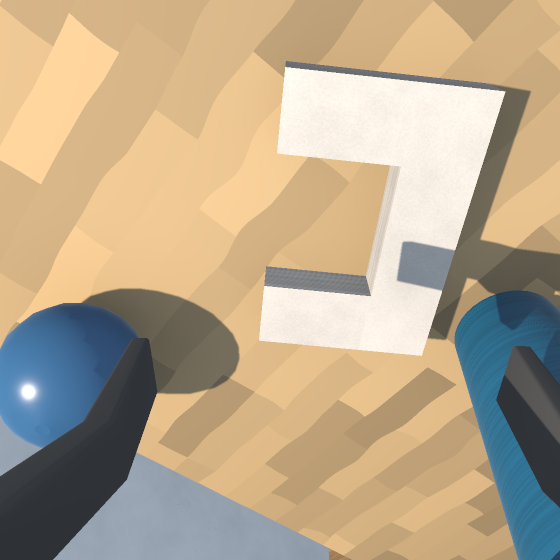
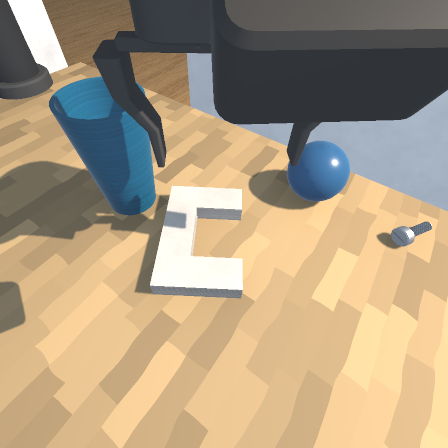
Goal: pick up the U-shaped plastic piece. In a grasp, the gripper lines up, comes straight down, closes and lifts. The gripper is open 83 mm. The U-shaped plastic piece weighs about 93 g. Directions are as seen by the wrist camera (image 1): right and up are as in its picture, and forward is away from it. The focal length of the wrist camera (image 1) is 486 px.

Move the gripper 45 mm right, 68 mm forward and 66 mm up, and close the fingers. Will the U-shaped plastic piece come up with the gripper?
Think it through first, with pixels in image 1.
Open fingertips: [317, 160] and [538, 164]
Their height above the table: 10 mm
Way in: a finger hits the U-shaped plastic piece at [309, 142].
Answer: No.

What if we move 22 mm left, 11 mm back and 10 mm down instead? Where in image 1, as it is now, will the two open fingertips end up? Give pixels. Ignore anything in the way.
[36, 423] and [423, 433]

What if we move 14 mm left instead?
[93, 366] and [443, 374]
